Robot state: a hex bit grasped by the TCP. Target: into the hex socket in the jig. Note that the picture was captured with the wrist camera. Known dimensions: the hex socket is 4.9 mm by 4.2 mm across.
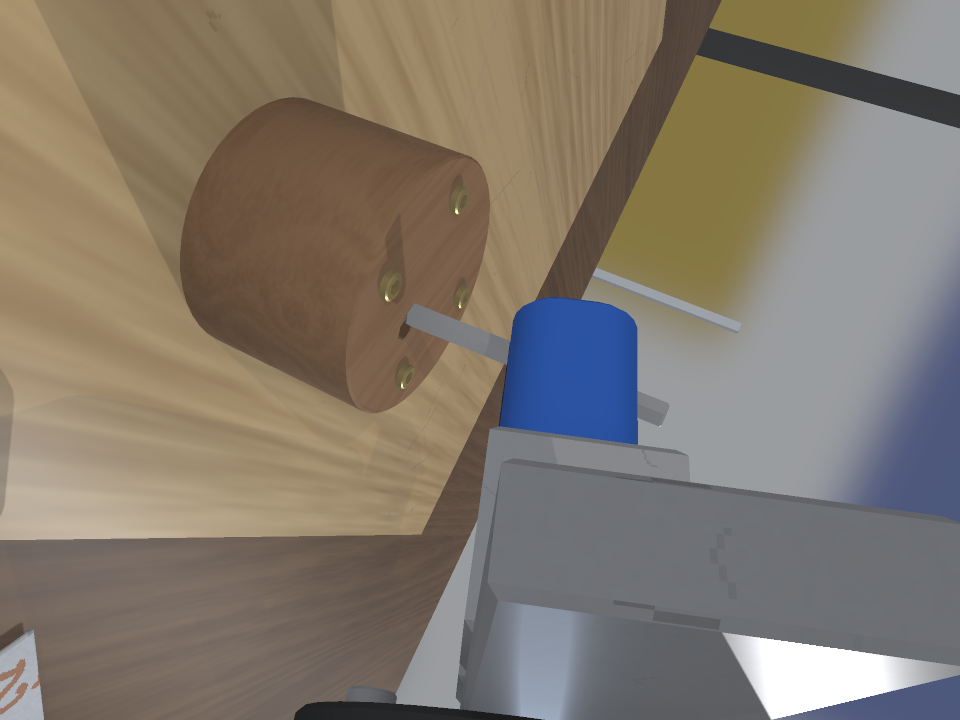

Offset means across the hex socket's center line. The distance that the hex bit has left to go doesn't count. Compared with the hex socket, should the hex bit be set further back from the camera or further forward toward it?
Further back

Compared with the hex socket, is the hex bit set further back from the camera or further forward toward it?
Further forward

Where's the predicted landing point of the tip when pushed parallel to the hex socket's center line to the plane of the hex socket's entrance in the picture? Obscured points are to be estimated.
[401, 309]

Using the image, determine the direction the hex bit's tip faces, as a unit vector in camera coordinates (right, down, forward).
[-0.88, -0.36, 0.31]

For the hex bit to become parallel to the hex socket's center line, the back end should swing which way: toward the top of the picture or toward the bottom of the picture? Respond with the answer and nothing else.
down

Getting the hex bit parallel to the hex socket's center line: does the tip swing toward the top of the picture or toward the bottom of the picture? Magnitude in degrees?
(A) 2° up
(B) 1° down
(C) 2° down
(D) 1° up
A

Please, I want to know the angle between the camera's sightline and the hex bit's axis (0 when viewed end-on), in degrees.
65°

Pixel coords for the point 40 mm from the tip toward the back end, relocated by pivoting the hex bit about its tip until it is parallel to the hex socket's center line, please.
[625, 407]

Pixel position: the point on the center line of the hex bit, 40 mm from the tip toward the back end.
[627, 400]

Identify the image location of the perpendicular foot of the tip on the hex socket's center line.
[415, 333]

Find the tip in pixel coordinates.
[411, 314]

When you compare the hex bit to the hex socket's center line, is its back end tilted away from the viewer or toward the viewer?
toward

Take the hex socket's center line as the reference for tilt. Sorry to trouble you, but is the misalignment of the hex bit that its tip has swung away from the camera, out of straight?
Yes

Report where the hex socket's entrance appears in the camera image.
[405, 328]

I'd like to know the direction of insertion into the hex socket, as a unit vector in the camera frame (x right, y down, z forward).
[-0.88, -0.39, 0.26]
